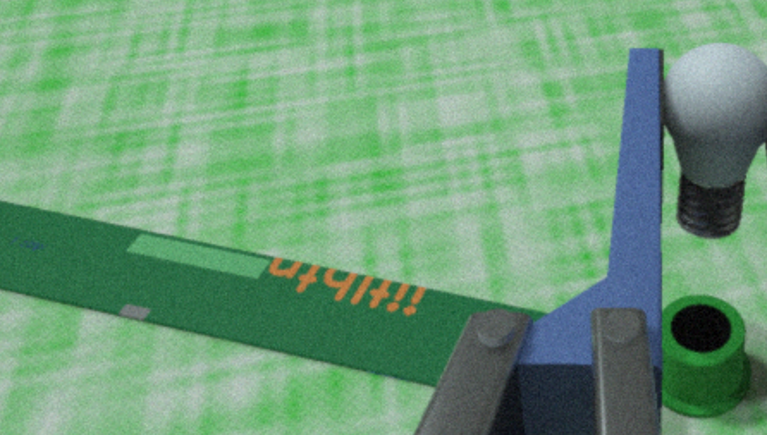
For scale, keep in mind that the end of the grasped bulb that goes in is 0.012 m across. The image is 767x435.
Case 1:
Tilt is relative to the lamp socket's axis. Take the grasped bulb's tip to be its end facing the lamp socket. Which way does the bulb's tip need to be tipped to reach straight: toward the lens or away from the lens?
Away from the lens, by 7°.

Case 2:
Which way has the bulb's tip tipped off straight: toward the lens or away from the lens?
Toward the lens, by 7°.
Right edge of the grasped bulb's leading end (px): (740, 223)
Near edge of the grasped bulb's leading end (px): (707, 240)

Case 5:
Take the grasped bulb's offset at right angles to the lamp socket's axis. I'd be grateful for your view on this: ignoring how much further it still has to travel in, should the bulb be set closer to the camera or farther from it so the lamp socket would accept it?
farther
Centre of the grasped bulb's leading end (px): (708, 220)
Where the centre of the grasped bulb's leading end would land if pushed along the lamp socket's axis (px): (700, 345)
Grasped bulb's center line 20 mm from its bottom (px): (717, 126)
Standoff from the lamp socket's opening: 34.9 mm
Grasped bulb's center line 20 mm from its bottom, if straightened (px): (713, 135)

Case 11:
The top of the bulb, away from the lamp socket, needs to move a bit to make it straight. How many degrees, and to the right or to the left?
2° to the left

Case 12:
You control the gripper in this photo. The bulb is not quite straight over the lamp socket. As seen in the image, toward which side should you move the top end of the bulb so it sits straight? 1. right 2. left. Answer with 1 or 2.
2
